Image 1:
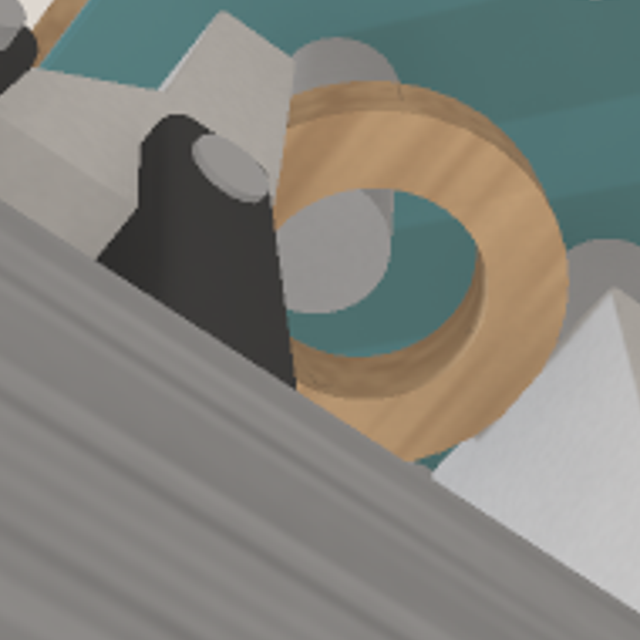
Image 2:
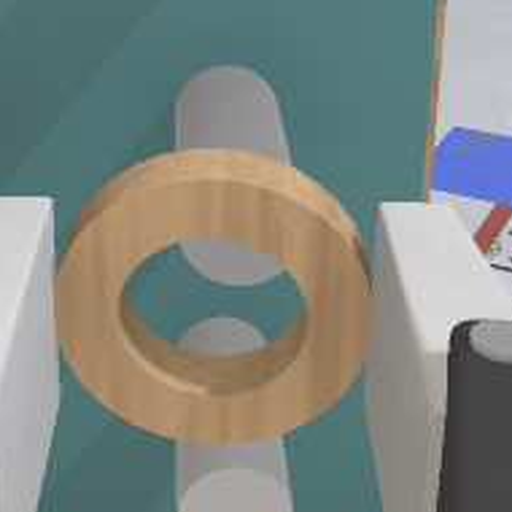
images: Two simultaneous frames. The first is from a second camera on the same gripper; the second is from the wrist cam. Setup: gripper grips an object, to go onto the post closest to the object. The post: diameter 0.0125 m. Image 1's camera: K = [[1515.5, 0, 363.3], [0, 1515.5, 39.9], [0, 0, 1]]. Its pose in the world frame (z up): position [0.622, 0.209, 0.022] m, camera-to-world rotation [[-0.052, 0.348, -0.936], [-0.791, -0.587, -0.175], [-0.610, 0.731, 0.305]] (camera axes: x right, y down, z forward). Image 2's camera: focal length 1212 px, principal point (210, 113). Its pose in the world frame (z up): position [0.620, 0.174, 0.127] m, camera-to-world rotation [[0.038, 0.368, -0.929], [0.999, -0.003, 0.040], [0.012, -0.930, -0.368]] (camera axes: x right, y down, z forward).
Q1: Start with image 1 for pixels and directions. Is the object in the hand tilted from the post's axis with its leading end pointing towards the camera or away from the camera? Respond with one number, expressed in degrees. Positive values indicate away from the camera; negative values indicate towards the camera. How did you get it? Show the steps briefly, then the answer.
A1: Leading end at (363, 257)
10 mm back along its center line: (374, 325)
If it were straight, that would be at (356, 326)
The difference has a component of 3.3 px towards the camera
At about 12.44 px/mm, that's 3.3 / 12.44 = 0.3 mm
Its tail end leans asin(0.3 / 10) = 2° that way, so its leading end points away from the camera
Final answer: 2
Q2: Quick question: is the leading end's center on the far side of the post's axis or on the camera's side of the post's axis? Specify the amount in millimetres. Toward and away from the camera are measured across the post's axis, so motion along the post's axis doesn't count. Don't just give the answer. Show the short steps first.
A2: Image 1: leading end at (363, 257), post at (312, 244)
Image 2: leading end at (215, 282), post at (242, 229)
Let g be the gap along the axis, d the offset away from image 1's camera, and s the offset to the right in image 1
s ≈ 4.1 mm
In image 1 it looks 0.3 mm out along the axis: 0.48 g + 0.88 d - 0.03 s = 0.3
In image 2 it looks 4.6 mm out along the axis: 0.46 g - 0.82 d + 0.33 s = 4.6
Solving: g = 4.0 mm, d = -1.7 mm
Final answer: 1.7 mm to the camera's side
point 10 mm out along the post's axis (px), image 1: (300, 309)
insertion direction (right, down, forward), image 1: [0.05, -0.35, 0.94]
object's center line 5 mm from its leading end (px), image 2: (212, 313)
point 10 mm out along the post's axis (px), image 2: (249, 280)
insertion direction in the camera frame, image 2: [-0.04, -0.37, 0.93]
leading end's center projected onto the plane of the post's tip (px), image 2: (214, 261)
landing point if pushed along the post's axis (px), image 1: (366, 233)
